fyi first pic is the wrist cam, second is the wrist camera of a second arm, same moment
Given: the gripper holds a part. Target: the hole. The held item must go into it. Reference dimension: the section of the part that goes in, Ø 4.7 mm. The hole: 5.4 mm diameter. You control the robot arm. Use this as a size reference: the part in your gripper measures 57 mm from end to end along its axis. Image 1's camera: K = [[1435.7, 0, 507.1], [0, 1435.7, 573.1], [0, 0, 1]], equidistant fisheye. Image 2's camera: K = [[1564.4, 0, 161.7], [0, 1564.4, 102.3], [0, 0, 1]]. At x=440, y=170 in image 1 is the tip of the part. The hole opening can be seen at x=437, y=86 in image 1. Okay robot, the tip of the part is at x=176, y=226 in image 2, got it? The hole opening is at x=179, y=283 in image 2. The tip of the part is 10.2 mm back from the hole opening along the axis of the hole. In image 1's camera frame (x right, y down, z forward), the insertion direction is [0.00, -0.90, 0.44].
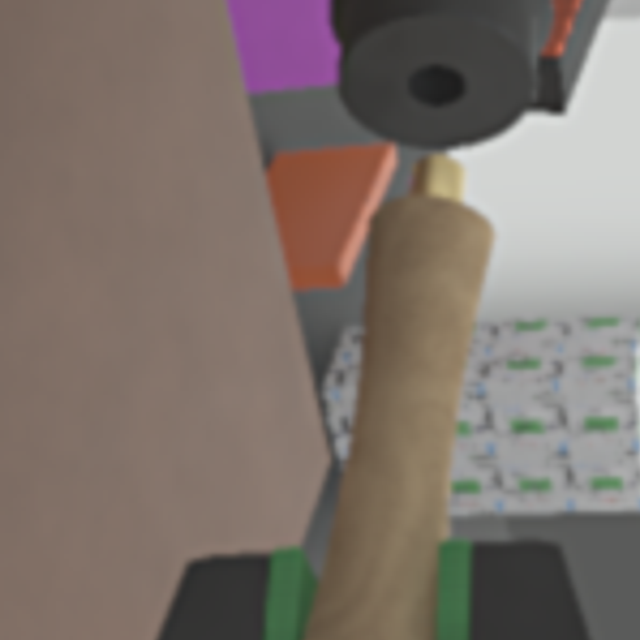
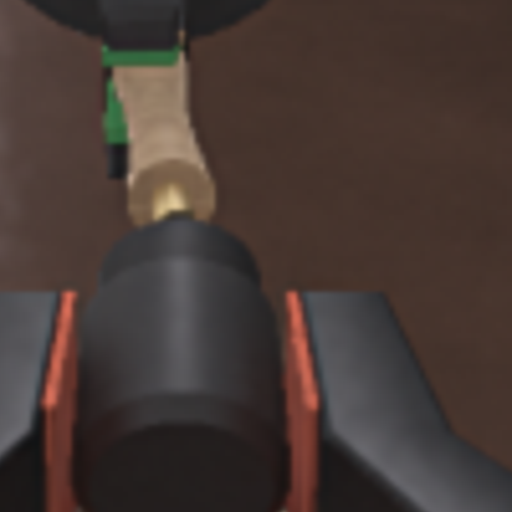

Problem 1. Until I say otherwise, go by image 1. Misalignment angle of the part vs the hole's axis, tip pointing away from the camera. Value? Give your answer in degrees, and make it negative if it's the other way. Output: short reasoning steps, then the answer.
If it were straight, the part would be seen about 48° from end-on
It's seen about 54° from end-on
Its tail end leans 54 - 48 = 6° away from the camera, so its tip points toward the camera
So: -6
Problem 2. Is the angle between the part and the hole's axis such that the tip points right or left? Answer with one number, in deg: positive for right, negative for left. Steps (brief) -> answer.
Tip at x=440, y=170
30 mm back along its center line: x=396, y=484
If it were straight, that would be at x=428, y=469
The difference has a component of 32.0 px left
At about 13.19 px/mm, that's 32.0 / 13.19 = 2.4 mm
Its tail end leans asin(2.4 / 30) = 5° that way, so its tip points right
So: +5
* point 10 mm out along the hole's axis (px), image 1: x=433, y=166
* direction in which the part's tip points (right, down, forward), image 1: [0.09, -0.93, 0.35]
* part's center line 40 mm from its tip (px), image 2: x=151, y=84
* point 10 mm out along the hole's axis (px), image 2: x=178, y=231
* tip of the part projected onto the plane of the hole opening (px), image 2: x=176, y=279
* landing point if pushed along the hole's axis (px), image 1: x=443, y=87
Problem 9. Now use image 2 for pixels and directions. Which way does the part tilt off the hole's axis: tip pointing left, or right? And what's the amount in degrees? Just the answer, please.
right, 5 degrees
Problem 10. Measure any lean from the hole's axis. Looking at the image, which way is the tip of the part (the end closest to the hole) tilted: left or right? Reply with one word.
right
